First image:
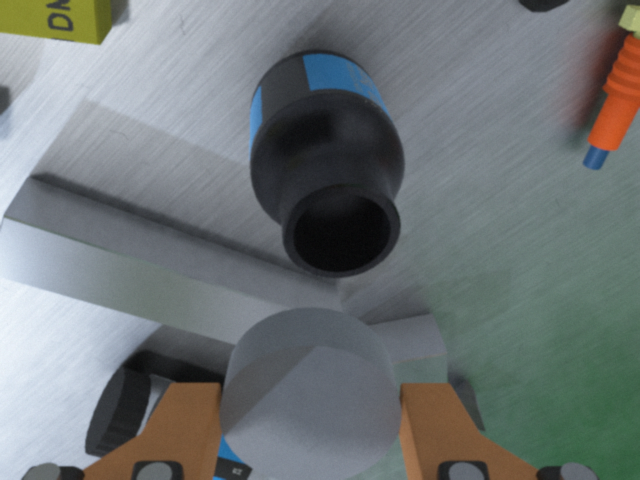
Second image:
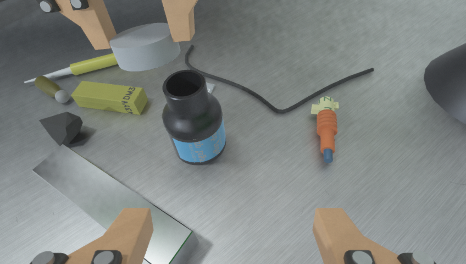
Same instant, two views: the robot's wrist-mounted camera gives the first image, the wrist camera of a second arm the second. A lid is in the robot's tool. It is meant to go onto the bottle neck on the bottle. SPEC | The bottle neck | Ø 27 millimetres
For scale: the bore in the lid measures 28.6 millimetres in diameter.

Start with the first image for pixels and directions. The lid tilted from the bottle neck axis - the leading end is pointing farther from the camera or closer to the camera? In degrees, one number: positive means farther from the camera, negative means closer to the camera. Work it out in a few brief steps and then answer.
Leading end at (310, 375)
10 mm back along its center line: (310, 413)
If it were straight, that would be at (315, 421)
The difference has a component of 7.6 px closer to the camera
At about 3.22 px/mm, that's 7.6 / 3.22 = 2.4 mm
Its rear end leans asin(2.4 / 10) = 14° that way, so its leading end points farther from the camera
Answer: +14
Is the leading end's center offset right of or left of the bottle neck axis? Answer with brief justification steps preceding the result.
Leading end at (310, 375), bottle neck at (342, 235)
Gap along the axis ≈ 29.0 mm
Pushed straight on, it lands at (299, 275)
Its miss has a component of 48.4 px left
Scale that way ≈ 4.33 px/mm
Offset = 48.4 / 4.33 = 11.2 mm
Answer: Left
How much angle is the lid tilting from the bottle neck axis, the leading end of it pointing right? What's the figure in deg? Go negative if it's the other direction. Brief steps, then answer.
Leading end at (310, 375)
10 mm back along its center line: (310, 413)
If it were straight, that would be at (315, 421)
The difference has a component of 3.1 px left
At about 5.63 px/mm, that's 3.1 / 5.63 = 0.6 mm
Its rear end leans asin(0.6 / 10) = 3° that way, so its leading end points right
Answer: +3
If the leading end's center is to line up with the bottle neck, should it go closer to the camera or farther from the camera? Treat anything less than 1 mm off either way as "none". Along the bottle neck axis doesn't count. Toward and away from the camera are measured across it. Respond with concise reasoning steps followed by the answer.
The first image: leading end at (310, 375), bottle neck at (342, 235)
The second image: leading end at (150, 56), bottle neck at (183, 83)
Let g be the gap along the axis, d the offset away from the first image's camera, and s the offset to the right in the first image
s ≈ -11.2 mm
In the first image it looks 25.2 mm out along the axis: 0.63 g + 0.78 d + 0.06 s = 25.2
In the second image it looks 17.0 mm out along the axis: 0.75 g - 0.64 d - 0.14 s = 17.0
Solving: g = 28.9 mm, d = 9.8 mm
Answer: Closer
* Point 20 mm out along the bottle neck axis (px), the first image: (356, 298)
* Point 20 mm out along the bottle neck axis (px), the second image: (176, 57)
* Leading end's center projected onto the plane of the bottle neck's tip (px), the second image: (164, 96)
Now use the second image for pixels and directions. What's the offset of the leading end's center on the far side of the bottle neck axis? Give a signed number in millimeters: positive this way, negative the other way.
-6.6
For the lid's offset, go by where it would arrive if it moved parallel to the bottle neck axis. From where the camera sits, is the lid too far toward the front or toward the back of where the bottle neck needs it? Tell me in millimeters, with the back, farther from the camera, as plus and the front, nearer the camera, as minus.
-6.6 mm
